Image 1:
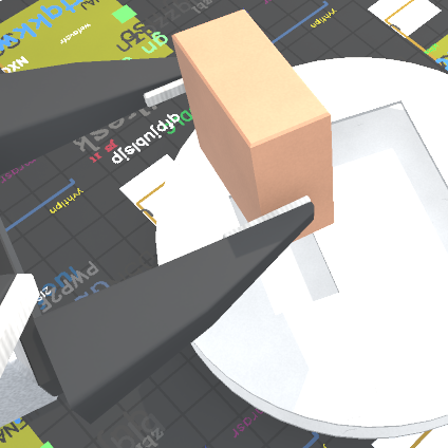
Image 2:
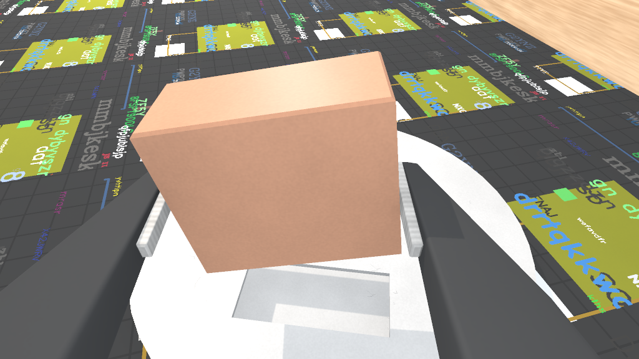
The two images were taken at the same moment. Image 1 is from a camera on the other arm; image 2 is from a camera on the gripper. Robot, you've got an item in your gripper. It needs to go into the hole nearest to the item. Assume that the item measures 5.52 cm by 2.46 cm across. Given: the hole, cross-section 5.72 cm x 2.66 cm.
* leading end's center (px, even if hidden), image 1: (264, 185)
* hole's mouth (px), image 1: (282, 242)
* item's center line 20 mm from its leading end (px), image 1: (257, 142)
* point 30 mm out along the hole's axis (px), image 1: (279, 203)
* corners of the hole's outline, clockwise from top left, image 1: (228, 196), (288, 176), (339, 292), (275, 315)
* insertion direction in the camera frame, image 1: [-0.02, 0.39, 0.92]
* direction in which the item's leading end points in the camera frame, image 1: [0.04, 0.53, 0.85]
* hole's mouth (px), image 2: (314, 294)
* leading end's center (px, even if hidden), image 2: (303, 232)
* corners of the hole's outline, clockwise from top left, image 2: (250, 258), (389, 273), (390, 337), (231, 317)
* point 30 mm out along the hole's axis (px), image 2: (313, 244)
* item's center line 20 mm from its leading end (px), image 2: (289, 183)
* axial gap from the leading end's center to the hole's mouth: 41 mm
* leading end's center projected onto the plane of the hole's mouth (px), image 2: (306, 303)
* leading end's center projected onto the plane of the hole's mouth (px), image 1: (270, 241)

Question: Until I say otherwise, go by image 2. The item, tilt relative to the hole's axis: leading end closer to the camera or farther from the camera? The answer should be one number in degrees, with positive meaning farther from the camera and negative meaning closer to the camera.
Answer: -2.2

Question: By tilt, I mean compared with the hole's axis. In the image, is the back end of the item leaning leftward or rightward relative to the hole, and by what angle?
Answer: Leftward, 9.1°

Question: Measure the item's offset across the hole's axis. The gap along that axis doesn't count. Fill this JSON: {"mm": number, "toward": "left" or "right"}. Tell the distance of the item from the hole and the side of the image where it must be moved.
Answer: {"mm": 3, "toward": "right"}

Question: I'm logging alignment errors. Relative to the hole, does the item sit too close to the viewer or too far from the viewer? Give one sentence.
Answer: It sits too close to the viewer.

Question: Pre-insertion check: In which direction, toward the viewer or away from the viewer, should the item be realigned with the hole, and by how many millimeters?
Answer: Away from the viewer, 4 mm

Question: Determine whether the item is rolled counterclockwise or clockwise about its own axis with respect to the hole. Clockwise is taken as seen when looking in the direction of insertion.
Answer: counterclockwise

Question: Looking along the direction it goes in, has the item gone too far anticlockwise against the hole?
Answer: Yes

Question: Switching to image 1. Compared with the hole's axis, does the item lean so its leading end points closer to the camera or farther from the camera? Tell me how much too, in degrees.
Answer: 9.2 deg closer

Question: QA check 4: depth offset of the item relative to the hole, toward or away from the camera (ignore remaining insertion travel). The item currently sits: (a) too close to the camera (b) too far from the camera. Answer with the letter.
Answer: b

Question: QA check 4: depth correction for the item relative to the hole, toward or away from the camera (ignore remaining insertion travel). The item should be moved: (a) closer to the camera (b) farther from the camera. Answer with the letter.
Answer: a
